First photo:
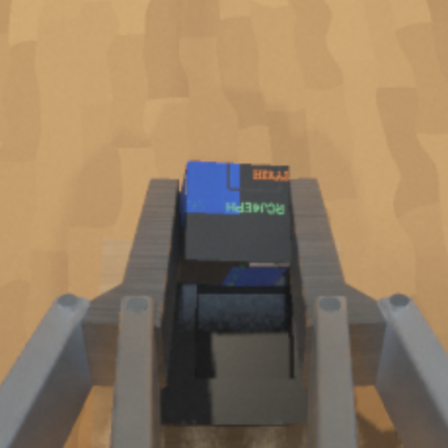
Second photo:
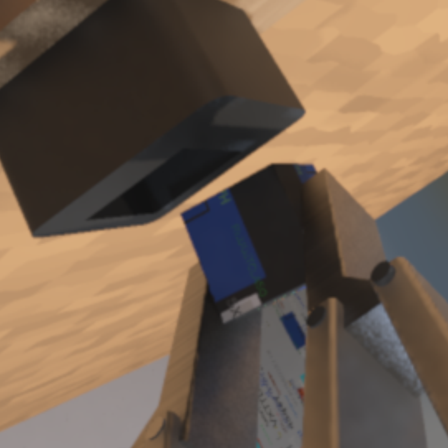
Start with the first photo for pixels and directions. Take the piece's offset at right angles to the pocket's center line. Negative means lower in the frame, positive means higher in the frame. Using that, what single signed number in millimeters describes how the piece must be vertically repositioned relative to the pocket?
-27 mm
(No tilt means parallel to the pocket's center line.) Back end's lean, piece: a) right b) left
a
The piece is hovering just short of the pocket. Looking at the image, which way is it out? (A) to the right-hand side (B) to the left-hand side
B
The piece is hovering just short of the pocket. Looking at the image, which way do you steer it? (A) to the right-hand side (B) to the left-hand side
A
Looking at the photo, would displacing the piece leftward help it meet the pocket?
No
